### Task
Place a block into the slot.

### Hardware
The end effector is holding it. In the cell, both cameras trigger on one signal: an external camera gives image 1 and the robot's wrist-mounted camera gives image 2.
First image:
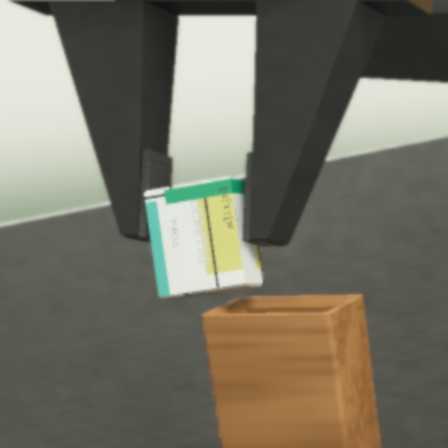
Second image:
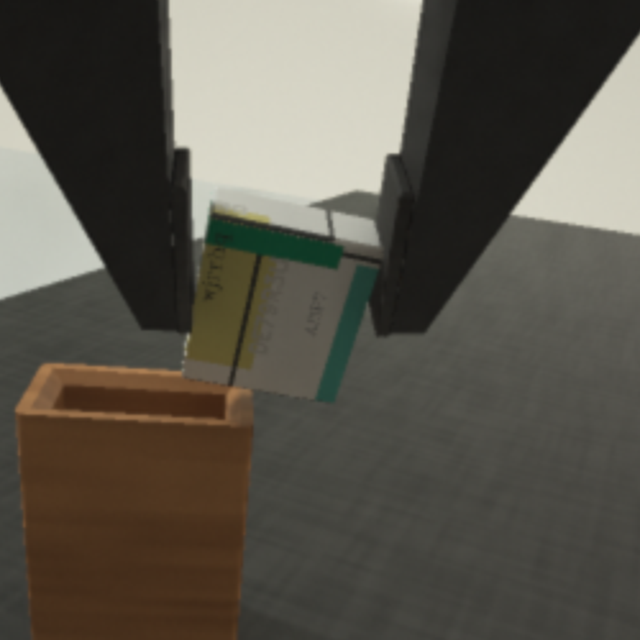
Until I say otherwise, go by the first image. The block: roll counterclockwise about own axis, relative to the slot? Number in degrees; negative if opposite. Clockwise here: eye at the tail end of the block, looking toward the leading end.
0
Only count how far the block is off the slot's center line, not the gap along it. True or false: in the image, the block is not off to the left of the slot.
False
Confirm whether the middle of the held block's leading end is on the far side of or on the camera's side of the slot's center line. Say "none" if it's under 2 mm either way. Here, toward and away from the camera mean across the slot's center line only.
Far side
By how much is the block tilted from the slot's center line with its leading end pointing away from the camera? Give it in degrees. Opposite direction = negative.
-15
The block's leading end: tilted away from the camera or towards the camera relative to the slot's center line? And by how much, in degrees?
15° towards
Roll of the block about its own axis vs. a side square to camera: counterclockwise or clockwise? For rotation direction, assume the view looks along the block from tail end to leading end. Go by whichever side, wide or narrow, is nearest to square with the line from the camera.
Clockwise
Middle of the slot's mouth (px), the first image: (282, 305)
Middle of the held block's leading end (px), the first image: (212, 292)
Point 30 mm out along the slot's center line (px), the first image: (265, 178)
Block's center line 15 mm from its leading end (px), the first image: (203, 229)
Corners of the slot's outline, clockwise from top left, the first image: (221, 311), (245, 300), (343, 298), (321, 310)
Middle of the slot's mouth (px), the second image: (142, 392)
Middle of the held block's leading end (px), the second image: (258, 375)
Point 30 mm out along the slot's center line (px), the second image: (143, 185)
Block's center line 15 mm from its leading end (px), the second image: (280, 288)
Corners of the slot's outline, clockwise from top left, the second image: (63, 373), (227, 383), (227, 414), (47, 403)
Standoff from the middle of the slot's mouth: 4 mm
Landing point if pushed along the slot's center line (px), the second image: (256, 397)
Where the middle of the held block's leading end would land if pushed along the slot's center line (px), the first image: (214, 307)
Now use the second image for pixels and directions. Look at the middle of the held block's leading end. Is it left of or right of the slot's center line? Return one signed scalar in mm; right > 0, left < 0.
17
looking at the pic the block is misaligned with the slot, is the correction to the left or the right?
to the left
